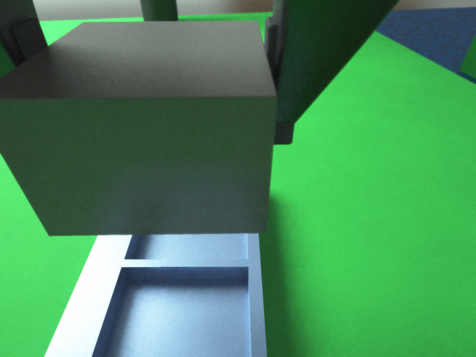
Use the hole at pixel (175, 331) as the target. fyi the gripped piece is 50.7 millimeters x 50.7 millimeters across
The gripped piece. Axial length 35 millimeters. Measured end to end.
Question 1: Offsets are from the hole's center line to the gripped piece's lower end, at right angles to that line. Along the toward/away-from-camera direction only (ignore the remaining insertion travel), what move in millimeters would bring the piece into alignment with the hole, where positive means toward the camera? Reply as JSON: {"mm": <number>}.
{"mm": 21.1}

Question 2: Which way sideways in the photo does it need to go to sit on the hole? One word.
left
